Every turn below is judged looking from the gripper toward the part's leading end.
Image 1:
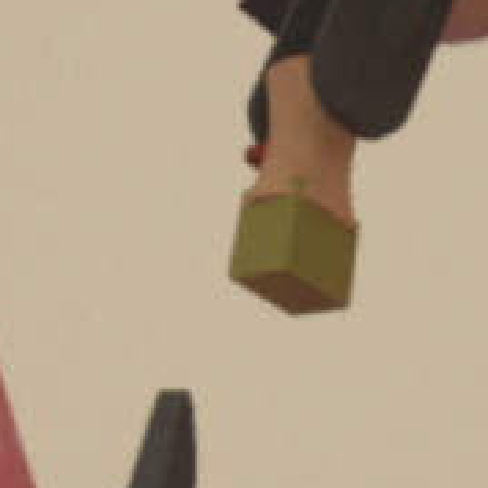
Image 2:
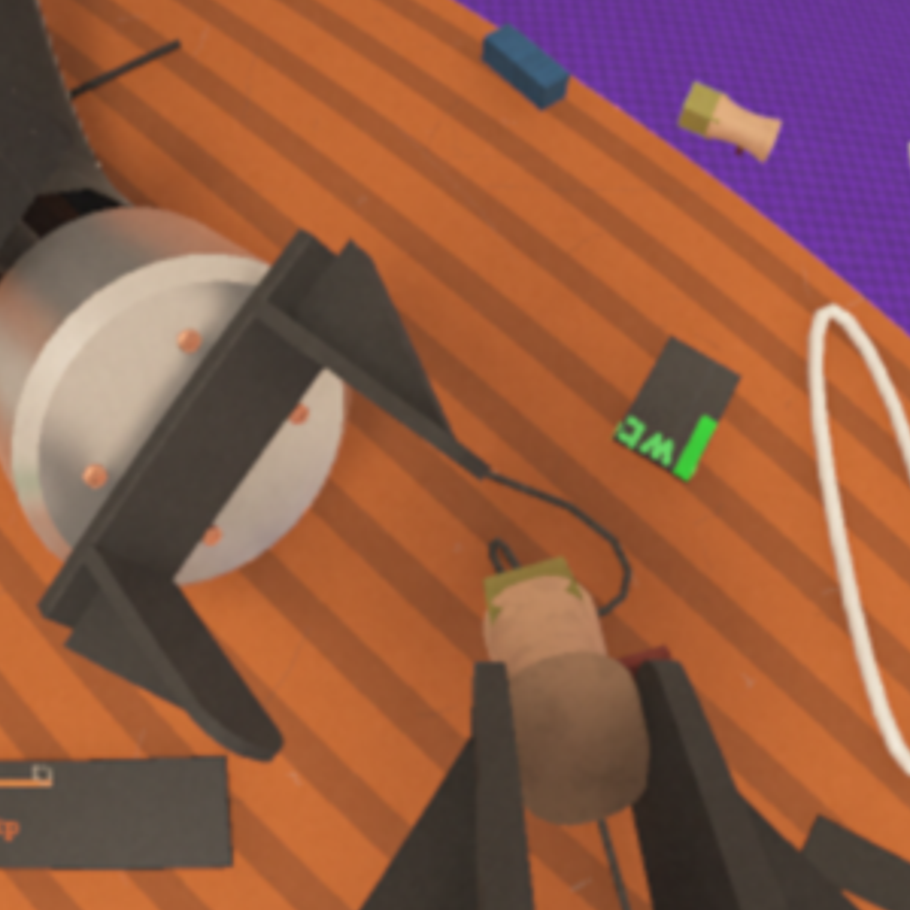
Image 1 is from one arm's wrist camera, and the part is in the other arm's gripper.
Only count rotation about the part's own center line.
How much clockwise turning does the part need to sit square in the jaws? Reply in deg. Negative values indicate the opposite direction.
17
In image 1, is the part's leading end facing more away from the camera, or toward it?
Toward
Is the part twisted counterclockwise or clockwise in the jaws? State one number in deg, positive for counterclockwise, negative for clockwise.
17
